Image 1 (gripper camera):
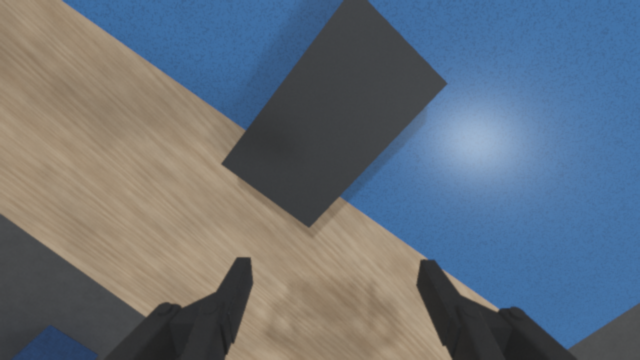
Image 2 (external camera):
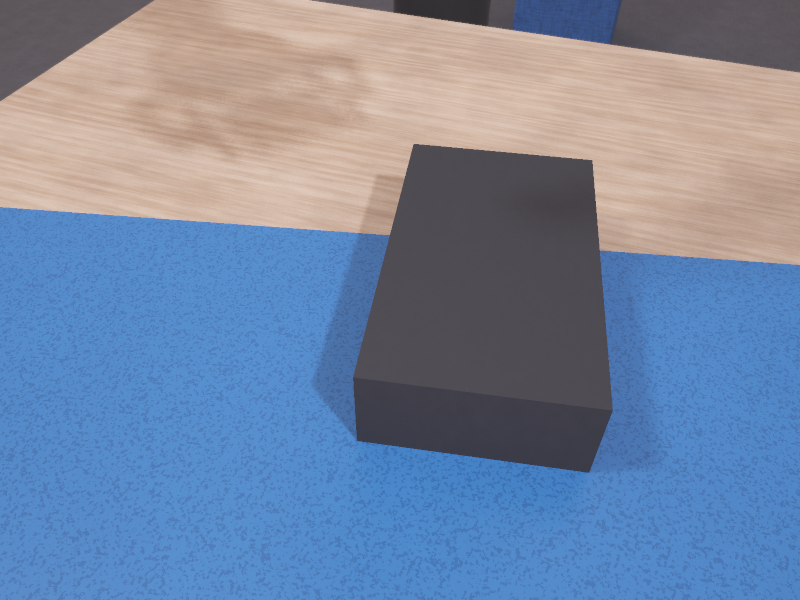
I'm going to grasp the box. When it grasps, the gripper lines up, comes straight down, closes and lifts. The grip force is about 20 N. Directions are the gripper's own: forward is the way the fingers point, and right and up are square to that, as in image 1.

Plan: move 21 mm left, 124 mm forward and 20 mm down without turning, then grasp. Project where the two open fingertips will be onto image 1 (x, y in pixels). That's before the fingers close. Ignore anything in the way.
(263, 194) and (346, 195)

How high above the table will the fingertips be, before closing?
19 mm

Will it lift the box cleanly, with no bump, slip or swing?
No.
